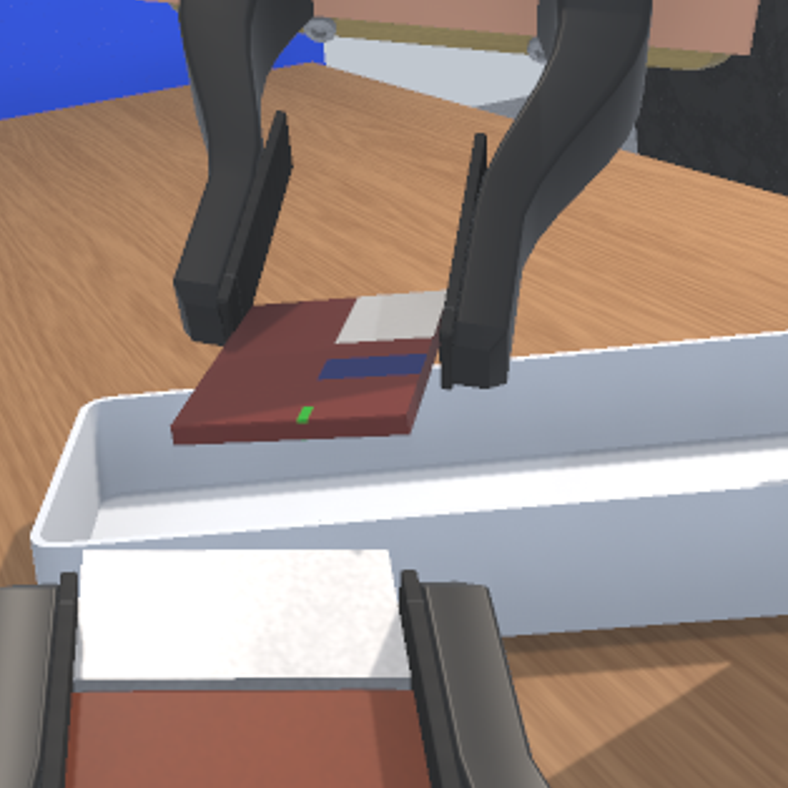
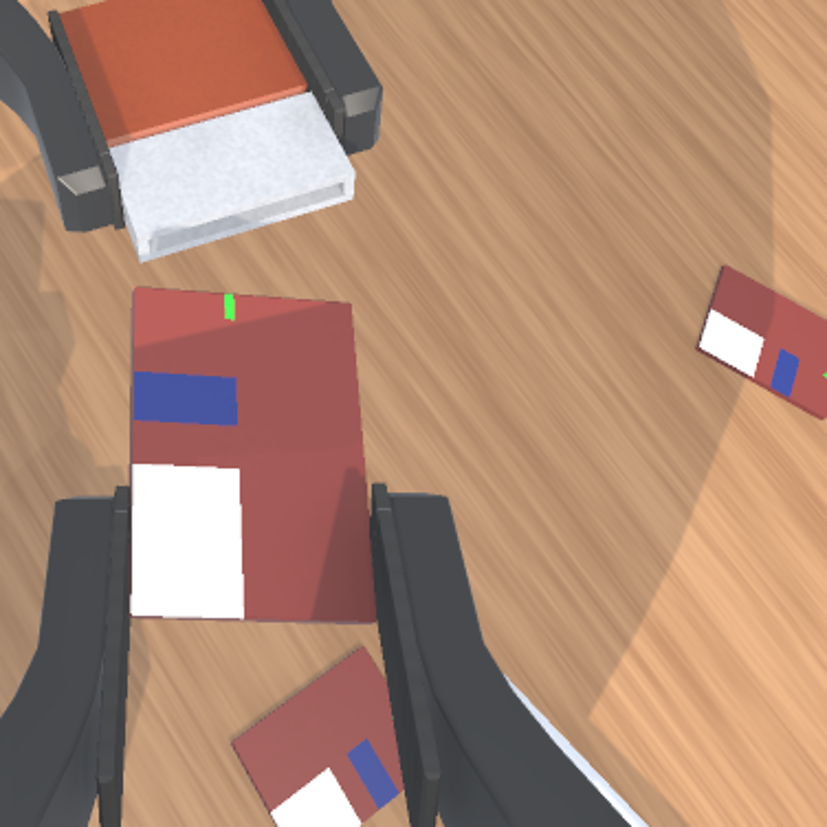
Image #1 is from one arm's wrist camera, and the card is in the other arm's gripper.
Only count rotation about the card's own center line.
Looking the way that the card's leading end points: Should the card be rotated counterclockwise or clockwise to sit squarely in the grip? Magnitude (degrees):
Counterclockwise, 13.5°
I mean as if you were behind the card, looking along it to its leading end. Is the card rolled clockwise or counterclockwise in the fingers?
Clockwise
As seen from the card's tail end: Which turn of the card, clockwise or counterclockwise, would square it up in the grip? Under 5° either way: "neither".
Counterclockwise
